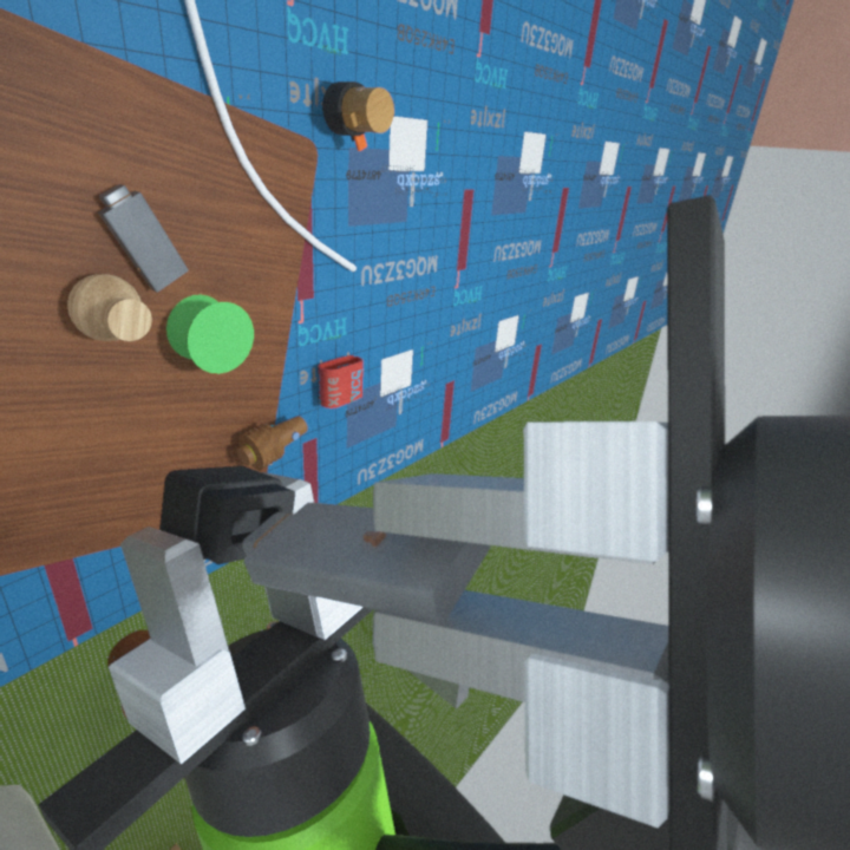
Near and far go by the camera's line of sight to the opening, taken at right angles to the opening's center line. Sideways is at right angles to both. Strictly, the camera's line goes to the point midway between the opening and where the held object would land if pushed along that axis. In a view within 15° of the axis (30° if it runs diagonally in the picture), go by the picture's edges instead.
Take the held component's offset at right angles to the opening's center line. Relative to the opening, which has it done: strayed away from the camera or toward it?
toward
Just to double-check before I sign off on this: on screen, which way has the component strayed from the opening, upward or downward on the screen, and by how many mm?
Downward, 2.0 mm
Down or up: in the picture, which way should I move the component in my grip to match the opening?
up
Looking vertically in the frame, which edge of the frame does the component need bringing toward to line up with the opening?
The top edge
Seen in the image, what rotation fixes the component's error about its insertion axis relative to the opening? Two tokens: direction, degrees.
clockwise 27
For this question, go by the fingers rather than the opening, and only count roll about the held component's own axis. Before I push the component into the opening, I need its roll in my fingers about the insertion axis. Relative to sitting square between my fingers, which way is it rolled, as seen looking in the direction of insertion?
Counterclockwise
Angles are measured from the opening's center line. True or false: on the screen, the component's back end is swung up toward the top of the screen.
True
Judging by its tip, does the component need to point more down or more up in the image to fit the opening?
up
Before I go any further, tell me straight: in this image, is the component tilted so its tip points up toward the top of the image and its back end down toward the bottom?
No
